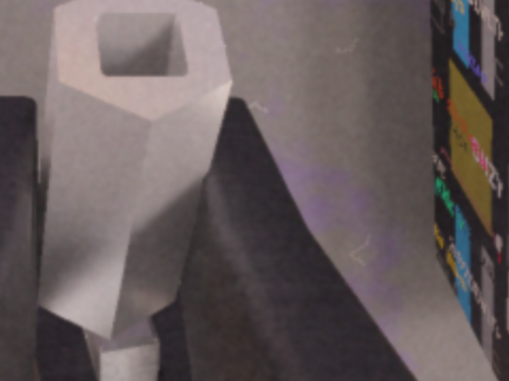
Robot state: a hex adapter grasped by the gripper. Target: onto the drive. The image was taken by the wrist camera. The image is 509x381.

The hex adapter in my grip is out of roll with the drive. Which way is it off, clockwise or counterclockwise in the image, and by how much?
Clockwise, by 7°.
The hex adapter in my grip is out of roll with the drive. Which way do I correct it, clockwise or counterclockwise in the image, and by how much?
Counterclockwise, by 7°.
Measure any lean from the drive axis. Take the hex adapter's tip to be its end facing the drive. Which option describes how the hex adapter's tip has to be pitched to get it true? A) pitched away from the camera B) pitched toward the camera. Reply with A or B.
B
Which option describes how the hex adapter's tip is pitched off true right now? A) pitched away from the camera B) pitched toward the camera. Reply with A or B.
A
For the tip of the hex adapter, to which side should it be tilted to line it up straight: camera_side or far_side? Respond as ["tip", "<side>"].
["tip", "camera_side"]
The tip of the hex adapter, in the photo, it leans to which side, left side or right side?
left
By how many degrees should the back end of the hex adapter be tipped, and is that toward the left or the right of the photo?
6°, toward the left.
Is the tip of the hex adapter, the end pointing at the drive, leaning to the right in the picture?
No
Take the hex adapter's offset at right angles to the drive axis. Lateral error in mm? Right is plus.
-1.8 mm
